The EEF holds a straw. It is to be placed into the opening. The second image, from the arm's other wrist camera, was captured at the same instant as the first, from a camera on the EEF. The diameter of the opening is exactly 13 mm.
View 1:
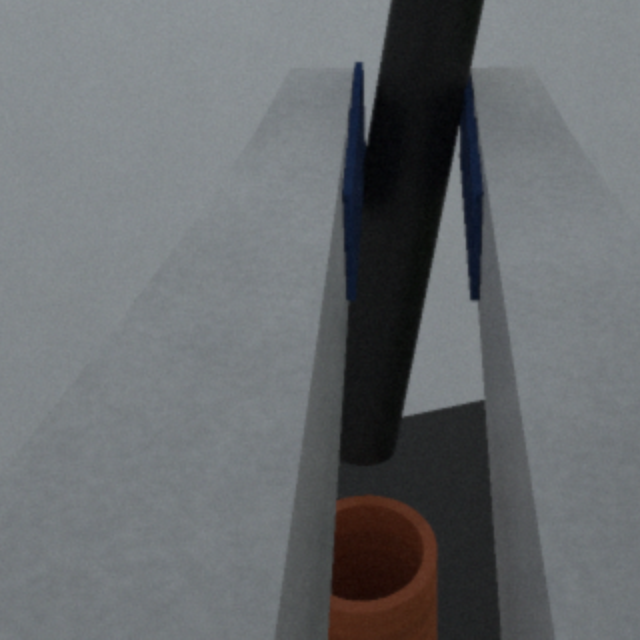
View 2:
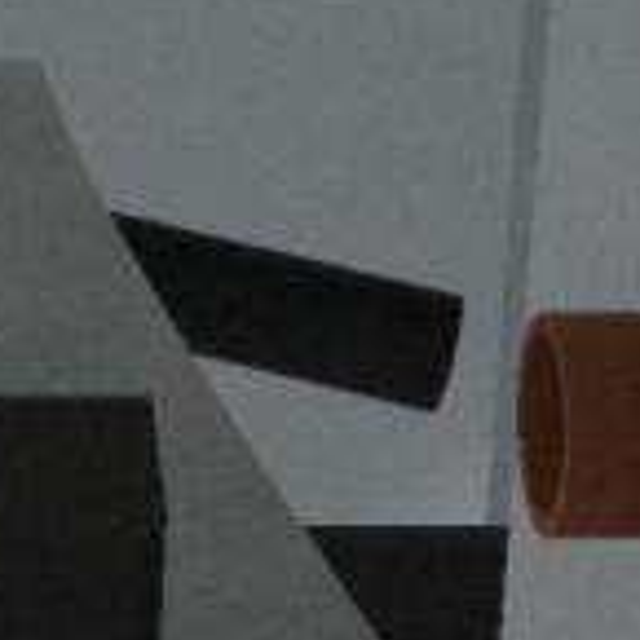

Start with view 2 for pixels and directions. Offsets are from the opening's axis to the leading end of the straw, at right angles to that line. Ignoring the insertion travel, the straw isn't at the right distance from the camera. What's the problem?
It's too far from the camera.
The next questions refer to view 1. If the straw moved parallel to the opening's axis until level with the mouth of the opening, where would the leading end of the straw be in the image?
(358, 469)
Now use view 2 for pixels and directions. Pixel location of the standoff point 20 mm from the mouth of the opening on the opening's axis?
(258, 425)
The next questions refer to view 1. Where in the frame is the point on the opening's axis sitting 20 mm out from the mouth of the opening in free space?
(357, 412)
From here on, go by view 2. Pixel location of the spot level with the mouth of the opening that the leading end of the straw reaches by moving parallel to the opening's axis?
(507, 354)
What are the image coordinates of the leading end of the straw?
(447, 354)
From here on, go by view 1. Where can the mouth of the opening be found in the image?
(364, 551)
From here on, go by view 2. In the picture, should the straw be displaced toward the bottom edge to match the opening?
Yes
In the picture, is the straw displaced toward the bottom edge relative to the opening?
No
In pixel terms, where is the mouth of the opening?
(542, 424)
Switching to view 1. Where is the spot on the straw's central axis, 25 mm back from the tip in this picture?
(392, 247)
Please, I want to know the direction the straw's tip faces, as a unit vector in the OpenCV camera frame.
[-0.17, 0.92, 0.34]
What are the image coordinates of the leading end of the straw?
(356, 441)
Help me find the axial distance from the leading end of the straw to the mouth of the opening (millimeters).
4.5
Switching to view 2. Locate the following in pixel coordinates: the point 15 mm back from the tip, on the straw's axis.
(251, 306)
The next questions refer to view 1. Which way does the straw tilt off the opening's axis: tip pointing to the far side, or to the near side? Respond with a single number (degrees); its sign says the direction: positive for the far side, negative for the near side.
-9
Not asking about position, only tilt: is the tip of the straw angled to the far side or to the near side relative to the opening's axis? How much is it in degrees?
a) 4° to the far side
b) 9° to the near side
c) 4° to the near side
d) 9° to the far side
b
